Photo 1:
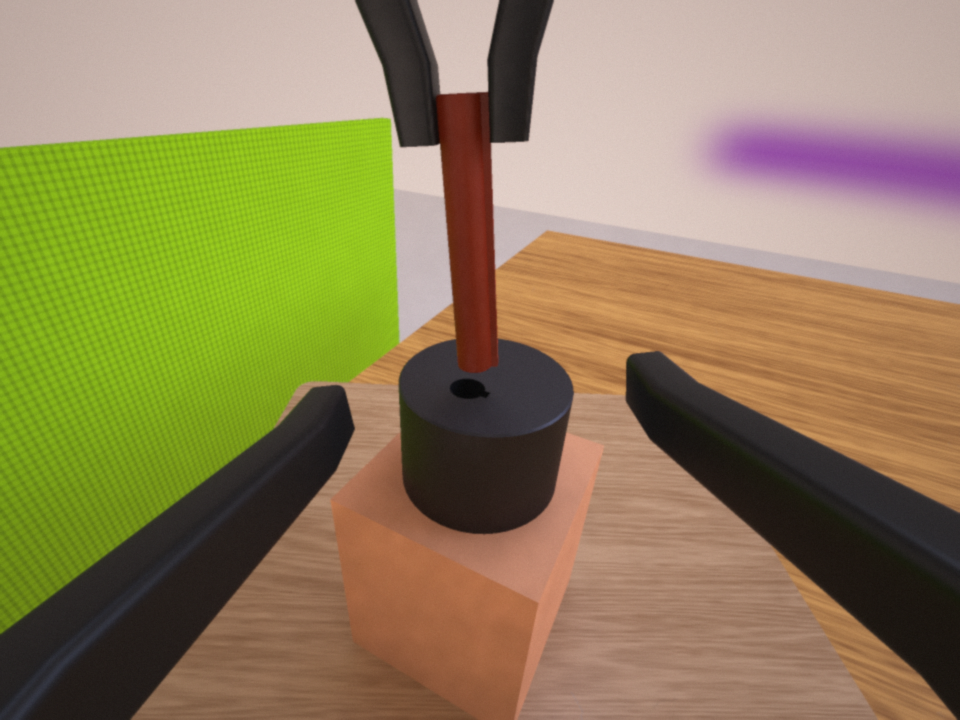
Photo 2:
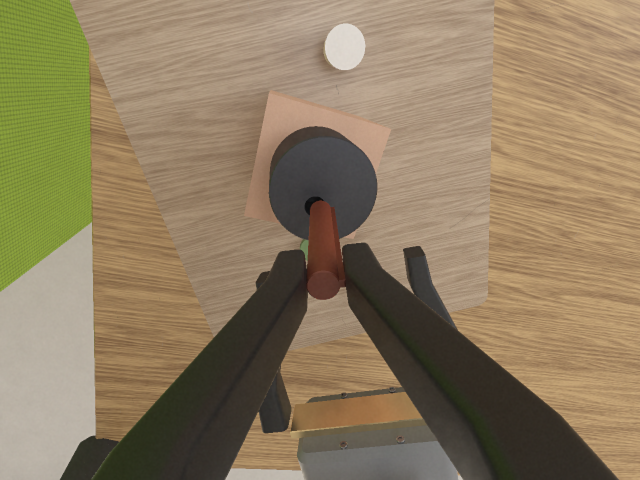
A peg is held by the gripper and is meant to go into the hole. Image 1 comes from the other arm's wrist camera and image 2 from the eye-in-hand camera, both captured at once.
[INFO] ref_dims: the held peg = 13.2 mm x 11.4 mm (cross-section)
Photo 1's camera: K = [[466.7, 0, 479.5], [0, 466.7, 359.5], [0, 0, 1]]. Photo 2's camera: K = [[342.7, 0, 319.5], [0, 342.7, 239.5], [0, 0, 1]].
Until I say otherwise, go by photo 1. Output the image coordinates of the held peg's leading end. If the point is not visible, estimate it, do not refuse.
[475, 364]
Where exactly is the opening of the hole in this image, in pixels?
[467, 388]
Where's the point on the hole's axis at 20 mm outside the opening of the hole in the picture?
[470, 336]
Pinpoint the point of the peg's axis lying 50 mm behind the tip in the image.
[465, 208]
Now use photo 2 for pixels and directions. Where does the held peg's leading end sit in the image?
[320, 210]
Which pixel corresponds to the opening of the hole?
[315, 206]
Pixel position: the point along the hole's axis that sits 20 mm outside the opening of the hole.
[319, 219]
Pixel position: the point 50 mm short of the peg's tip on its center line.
[322, 250]
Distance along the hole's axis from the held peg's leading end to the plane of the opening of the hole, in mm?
9.3 mm
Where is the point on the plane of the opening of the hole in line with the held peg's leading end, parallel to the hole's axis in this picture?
[318, 205]
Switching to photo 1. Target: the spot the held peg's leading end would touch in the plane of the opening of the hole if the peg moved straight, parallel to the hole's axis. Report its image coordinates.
[473, 387]
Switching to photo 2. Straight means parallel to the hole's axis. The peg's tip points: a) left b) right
b
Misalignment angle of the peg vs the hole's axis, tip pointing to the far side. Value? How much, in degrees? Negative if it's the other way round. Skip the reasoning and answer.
3
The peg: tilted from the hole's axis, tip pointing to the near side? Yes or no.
no
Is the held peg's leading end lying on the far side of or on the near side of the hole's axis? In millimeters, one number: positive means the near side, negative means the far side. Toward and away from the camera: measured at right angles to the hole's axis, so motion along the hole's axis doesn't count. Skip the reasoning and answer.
0.2
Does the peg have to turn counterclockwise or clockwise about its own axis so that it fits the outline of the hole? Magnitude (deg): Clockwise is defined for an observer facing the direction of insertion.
clockwise, 22 deg
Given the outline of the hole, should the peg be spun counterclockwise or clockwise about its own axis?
clockwise
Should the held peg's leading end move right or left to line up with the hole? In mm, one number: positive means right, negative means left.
-2.2
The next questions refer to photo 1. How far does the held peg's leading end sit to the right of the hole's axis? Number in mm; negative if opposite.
2.2
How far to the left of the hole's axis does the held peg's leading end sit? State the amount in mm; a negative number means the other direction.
-2.2
